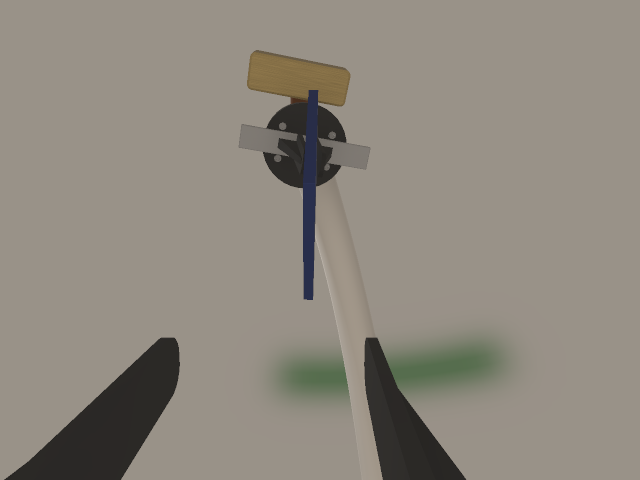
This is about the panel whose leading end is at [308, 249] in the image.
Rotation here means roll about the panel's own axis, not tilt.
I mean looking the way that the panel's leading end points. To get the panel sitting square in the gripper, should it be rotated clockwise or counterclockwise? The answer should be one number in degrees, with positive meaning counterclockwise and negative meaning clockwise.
10.0
